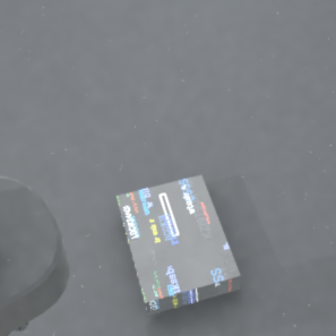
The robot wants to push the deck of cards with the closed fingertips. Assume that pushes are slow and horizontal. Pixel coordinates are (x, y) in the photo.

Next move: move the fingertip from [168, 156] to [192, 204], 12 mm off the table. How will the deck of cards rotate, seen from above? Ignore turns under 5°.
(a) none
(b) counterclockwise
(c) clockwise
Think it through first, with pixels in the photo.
In the photo, it goes mostly down.
The center of mass is at [176, 241].
The push's line passes right of the center of mass.
Pushing down, right of the center of mass, turns it clockwise.
Answer: c
